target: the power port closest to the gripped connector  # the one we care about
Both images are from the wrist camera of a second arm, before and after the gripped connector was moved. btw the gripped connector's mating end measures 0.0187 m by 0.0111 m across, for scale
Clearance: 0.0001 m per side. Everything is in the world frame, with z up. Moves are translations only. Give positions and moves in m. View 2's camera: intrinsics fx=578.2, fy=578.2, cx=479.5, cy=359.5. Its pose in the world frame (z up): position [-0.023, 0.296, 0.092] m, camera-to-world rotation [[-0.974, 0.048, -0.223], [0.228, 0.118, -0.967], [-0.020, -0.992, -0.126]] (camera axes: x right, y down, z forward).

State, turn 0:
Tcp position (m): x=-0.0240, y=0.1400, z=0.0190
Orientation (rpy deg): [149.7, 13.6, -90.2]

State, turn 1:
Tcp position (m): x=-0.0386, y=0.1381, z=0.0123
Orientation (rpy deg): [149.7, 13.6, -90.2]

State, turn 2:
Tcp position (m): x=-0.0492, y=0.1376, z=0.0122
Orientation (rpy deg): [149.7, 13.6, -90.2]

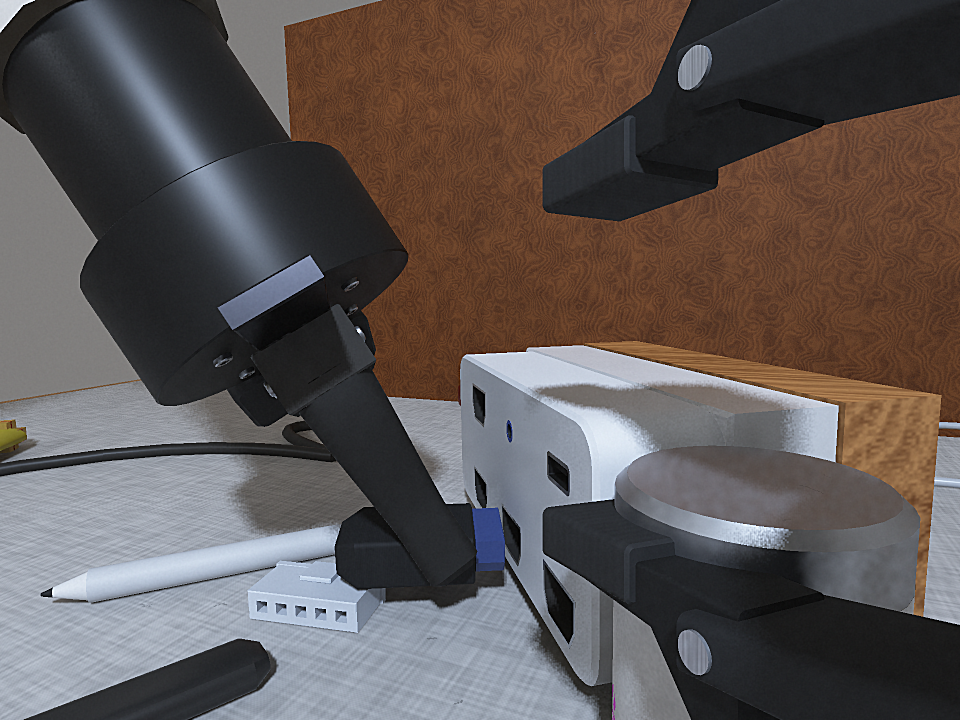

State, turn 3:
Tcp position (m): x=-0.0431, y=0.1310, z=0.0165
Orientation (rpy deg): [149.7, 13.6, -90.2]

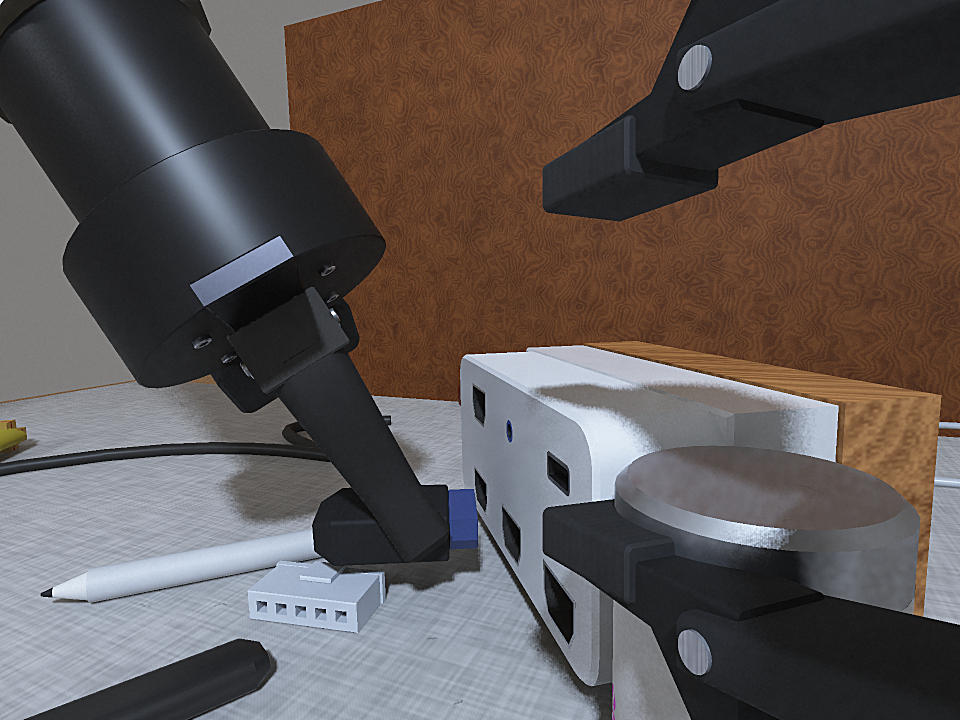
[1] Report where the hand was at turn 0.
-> x=-0.0240, y=0.1400, z=0.0190
